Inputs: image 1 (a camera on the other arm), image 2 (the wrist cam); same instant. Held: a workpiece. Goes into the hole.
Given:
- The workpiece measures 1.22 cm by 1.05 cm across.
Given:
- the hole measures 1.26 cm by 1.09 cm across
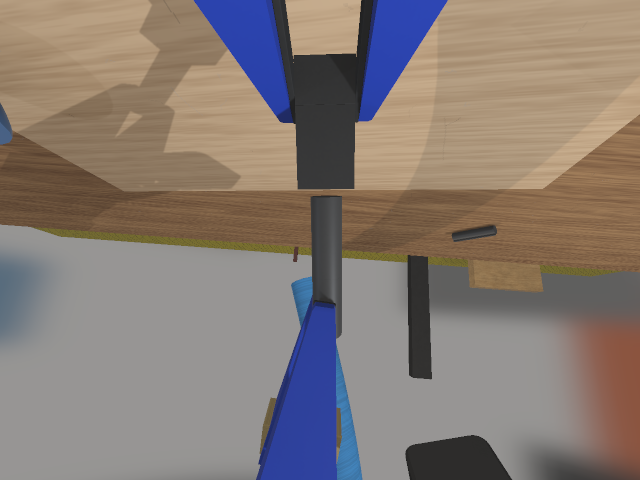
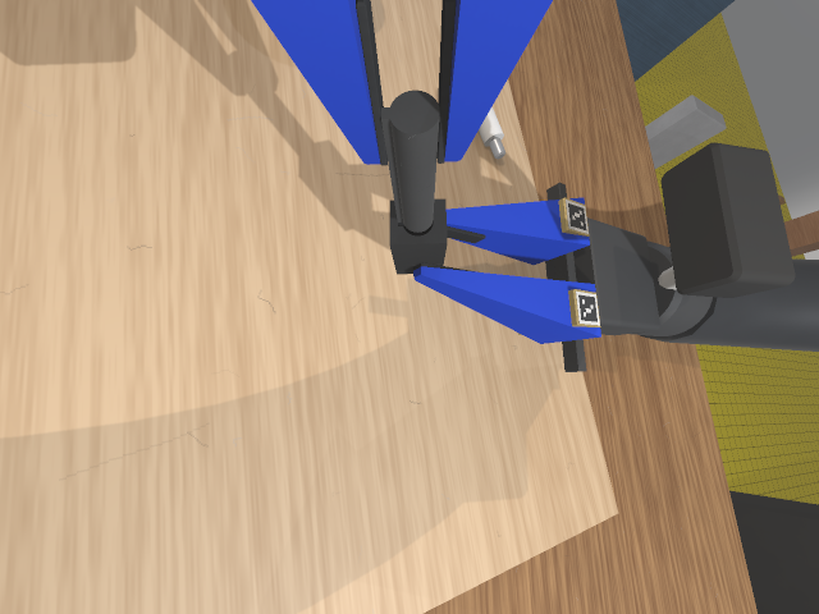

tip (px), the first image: (326, 196)
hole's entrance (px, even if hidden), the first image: (326, 188)
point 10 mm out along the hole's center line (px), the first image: (326, 218)
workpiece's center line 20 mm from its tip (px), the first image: (326, 254)
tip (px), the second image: (417, 218)
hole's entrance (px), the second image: (417, 221)
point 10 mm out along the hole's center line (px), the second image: (417, 207)
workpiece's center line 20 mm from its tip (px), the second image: (416, 187)
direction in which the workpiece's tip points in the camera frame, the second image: [0.04, 0.20, 0.98]
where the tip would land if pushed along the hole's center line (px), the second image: (417, 221)
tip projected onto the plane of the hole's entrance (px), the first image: (326, 188)
